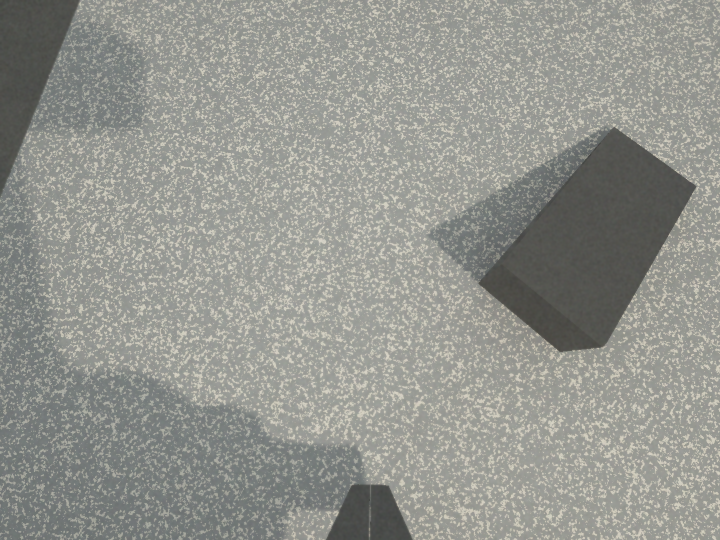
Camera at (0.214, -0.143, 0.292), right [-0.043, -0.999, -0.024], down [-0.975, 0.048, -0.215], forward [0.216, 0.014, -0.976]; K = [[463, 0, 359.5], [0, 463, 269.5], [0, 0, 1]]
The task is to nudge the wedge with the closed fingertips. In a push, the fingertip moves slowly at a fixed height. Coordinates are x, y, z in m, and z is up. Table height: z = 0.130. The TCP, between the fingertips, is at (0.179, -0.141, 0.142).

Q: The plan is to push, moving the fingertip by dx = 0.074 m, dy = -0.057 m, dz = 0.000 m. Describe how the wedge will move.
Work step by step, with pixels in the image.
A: The push goes from (370, 491) to (529, 243).
In the image, it goes mostly up.
The center of mass is at (580, 250).
The push's line passes left of the center of mass.
Pushing up, left of the center of mass, turns it clockwise.
Answer: It slides, and turns clockwise by about 15° (seen from above).
